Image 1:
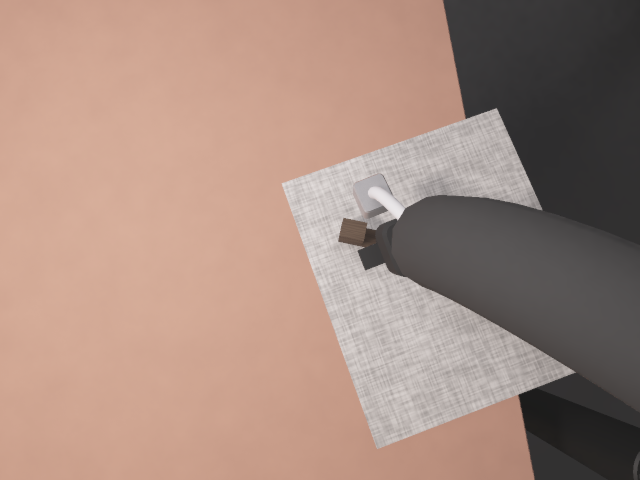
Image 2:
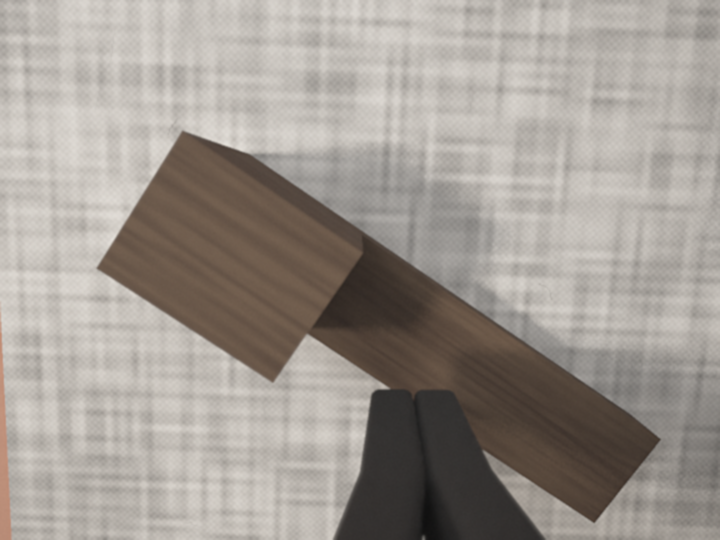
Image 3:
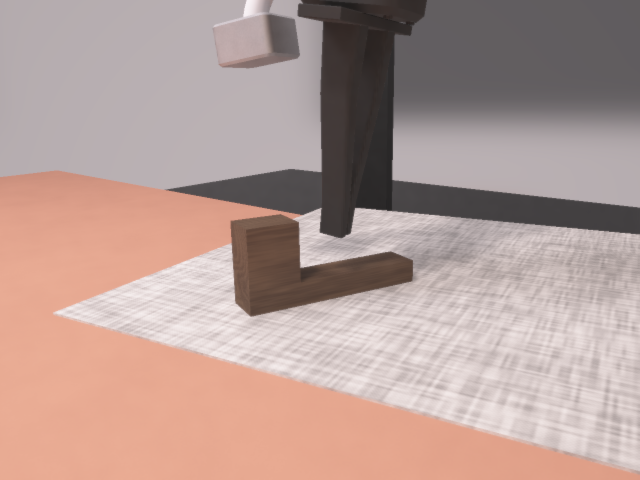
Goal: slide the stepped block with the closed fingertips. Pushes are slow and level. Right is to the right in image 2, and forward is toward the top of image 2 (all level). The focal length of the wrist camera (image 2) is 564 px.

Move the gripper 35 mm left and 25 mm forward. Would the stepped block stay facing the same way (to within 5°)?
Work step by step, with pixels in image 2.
The push goes from (411, 427) to (214, 294).
In image 2, it goes mostly left.
The center of mass is at (360, 305). Projected to the push's height, it's at (360, 331).
The push's line passes below the center of mass.
Pushing left, below the center of mass, turns it clockwise.
Answer: No
